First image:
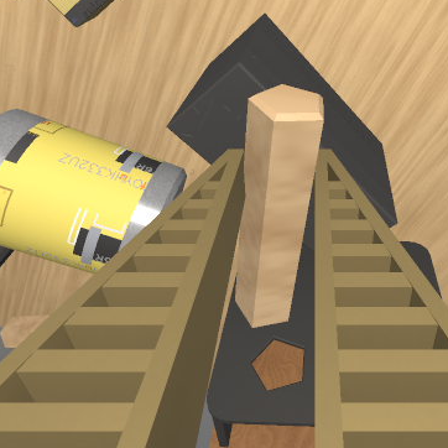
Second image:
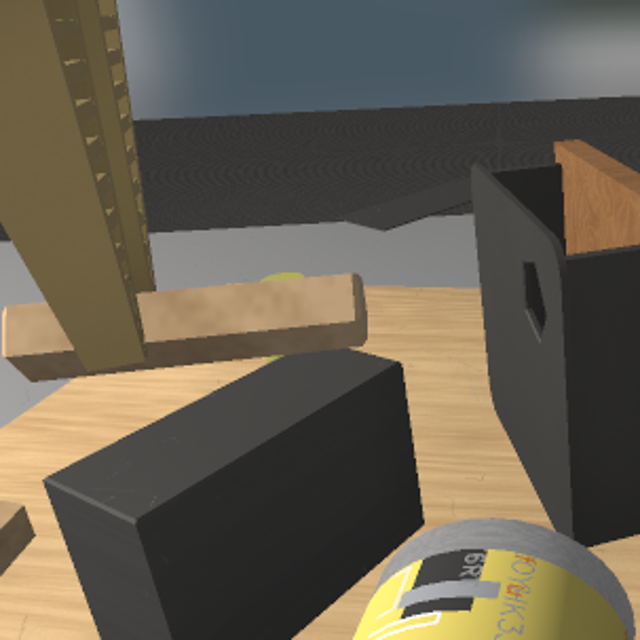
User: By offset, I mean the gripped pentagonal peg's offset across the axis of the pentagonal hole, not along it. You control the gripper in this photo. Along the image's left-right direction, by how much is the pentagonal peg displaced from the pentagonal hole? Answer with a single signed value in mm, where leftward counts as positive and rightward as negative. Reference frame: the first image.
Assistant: +3.1 mm
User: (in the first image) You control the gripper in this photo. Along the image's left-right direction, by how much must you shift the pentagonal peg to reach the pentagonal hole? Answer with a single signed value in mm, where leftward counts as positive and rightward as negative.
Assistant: -3.1 mm
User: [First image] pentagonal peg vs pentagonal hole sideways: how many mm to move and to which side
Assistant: 3.1 mm, right
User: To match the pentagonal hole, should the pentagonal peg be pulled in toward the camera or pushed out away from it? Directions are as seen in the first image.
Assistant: Pushed out
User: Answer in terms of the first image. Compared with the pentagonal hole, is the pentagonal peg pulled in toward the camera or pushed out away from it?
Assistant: Pulled in
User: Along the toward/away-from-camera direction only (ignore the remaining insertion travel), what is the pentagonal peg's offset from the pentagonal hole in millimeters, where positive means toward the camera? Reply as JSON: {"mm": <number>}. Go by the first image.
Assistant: {"mm": 5.0}
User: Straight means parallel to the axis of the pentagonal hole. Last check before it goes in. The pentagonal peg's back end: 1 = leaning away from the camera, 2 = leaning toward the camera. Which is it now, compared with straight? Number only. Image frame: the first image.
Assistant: 2
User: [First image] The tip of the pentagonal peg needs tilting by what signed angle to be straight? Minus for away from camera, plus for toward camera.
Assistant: +2°
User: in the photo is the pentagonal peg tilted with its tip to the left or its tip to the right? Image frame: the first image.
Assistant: left
